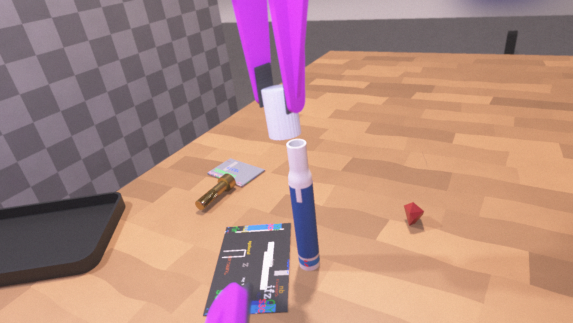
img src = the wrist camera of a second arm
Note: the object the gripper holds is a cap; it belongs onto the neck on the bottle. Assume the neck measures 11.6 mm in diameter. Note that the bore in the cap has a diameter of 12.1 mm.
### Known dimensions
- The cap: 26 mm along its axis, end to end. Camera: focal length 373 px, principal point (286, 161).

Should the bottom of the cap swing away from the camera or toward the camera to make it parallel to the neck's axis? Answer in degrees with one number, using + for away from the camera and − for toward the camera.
8

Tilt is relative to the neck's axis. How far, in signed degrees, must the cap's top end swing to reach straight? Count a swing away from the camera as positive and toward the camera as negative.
-8°

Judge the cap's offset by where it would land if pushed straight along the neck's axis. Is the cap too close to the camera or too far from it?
Too close

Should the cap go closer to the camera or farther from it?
Farther

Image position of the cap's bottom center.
(285, 134)

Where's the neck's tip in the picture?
(296, 143)

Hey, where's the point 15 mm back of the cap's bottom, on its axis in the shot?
(281, 107)

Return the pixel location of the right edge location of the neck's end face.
(306, 142)

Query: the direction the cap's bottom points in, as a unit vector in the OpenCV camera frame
[0.15, 0.92, 0.36]

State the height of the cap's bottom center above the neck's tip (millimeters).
11

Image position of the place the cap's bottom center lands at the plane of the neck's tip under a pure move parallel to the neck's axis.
(287, 152)

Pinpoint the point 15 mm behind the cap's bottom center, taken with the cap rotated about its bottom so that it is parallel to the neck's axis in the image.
(282, 109)
